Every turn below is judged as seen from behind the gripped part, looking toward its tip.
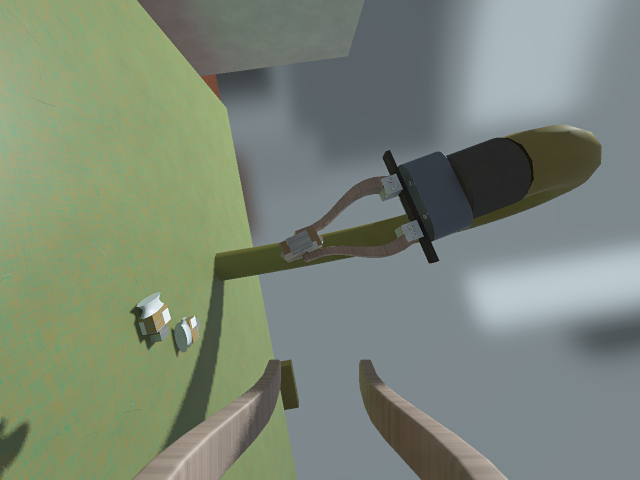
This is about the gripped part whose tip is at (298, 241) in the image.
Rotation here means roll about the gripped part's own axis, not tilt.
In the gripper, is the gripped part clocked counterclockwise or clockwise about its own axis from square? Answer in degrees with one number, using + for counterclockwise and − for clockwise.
-4

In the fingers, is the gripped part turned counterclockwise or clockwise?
clockwise
